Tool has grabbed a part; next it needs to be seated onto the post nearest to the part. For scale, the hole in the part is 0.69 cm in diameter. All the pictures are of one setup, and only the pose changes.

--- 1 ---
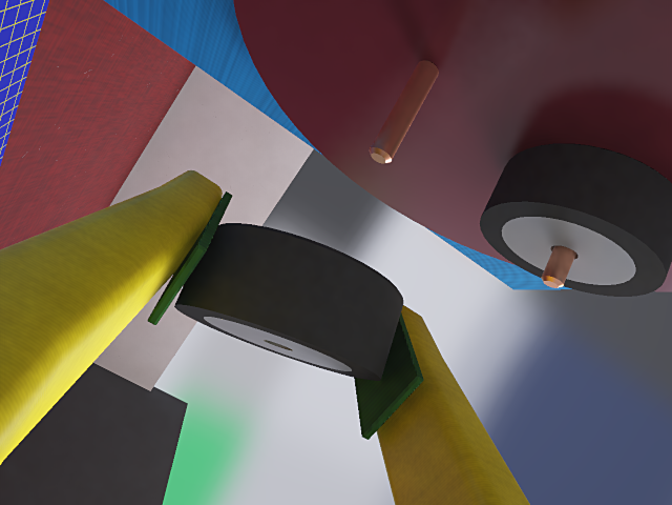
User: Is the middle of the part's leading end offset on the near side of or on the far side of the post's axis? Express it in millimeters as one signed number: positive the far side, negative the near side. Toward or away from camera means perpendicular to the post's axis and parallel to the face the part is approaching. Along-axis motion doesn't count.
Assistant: 6.5

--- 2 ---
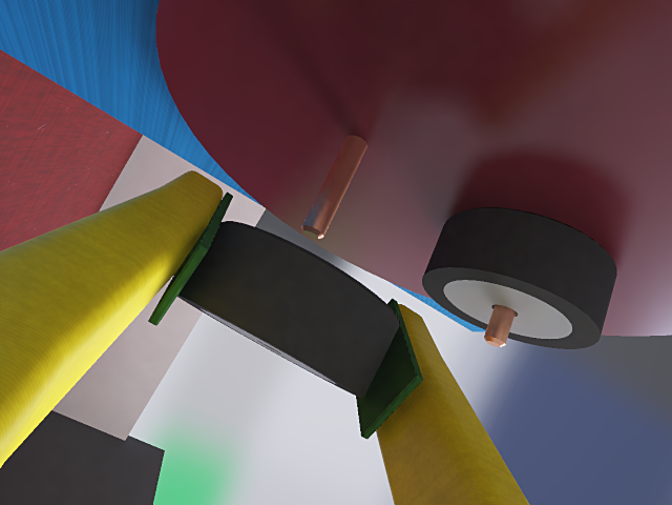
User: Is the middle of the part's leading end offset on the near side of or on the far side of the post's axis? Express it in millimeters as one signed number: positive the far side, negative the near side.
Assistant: 1.2

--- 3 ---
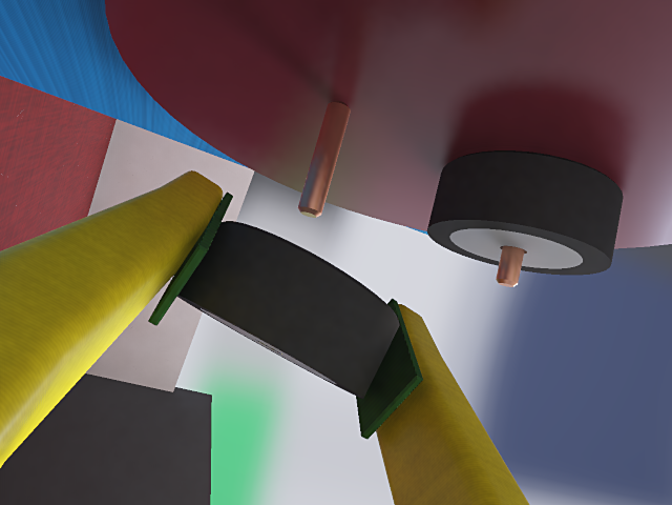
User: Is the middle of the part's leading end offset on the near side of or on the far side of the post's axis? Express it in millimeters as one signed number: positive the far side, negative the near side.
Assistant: 1.7

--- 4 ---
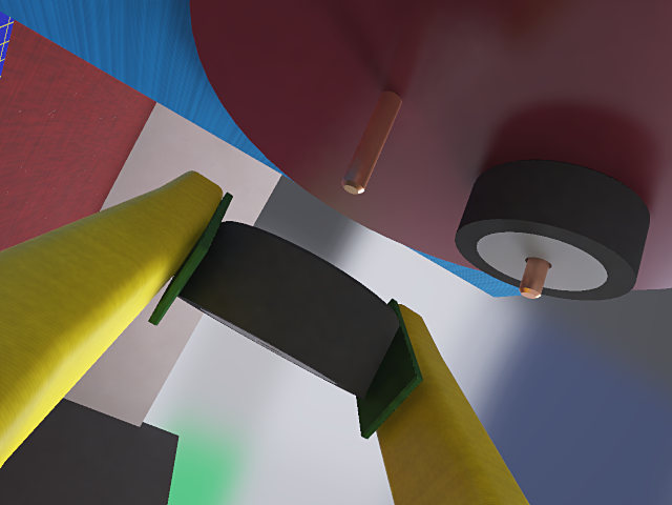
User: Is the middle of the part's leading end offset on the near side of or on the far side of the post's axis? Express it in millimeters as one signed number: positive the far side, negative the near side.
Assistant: 3.0

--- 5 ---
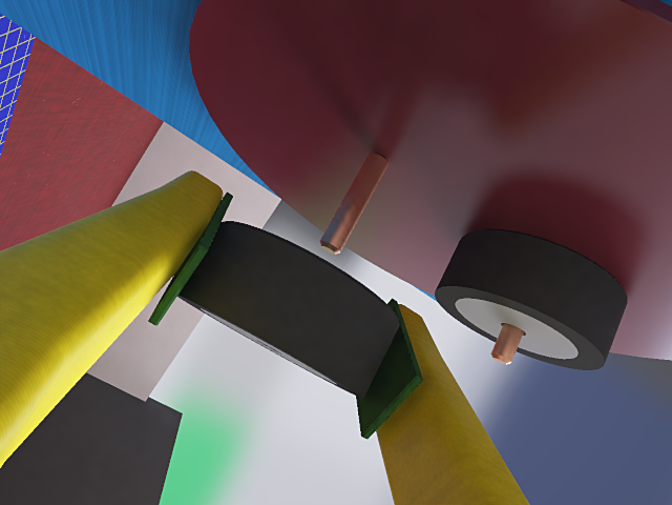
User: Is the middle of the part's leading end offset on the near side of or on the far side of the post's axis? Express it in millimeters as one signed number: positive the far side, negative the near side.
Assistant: -4.1

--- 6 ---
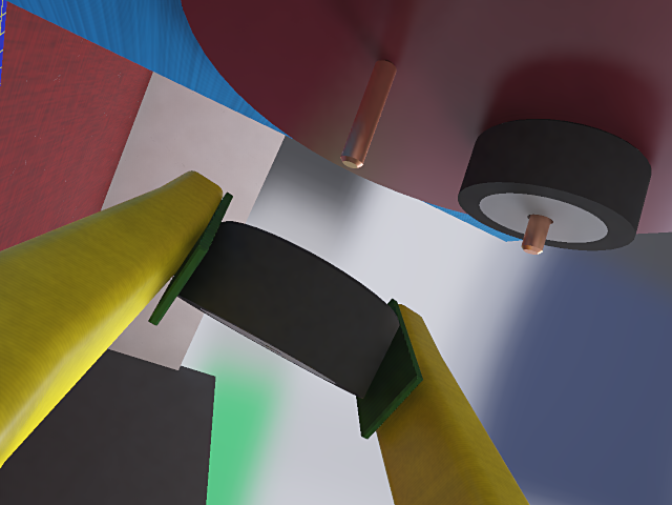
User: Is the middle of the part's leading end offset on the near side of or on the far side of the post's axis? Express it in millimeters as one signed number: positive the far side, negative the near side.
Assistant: -2.0

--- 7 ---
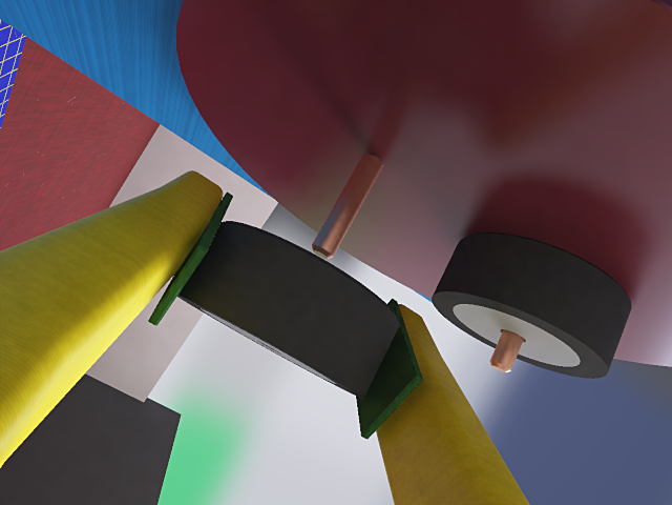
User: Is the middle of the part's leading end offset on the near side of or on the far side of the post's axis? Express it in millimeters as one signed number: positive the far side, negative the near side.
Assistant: 0.0

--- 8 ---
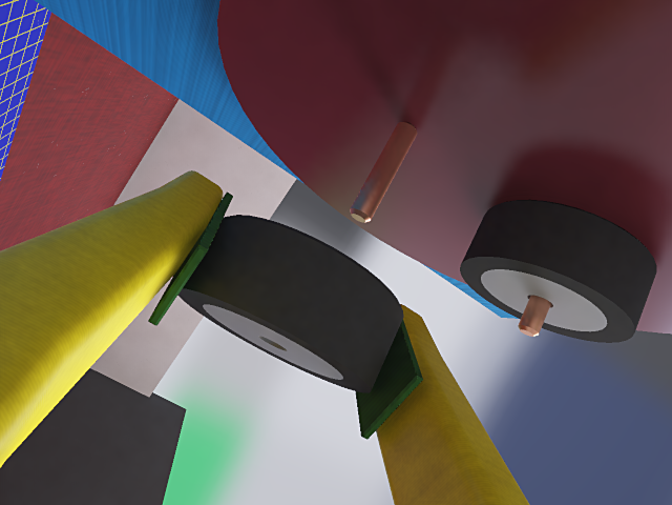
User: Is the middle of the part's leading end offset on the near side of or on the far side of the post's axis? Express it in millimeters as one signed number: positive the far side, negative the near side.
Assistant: -1.2
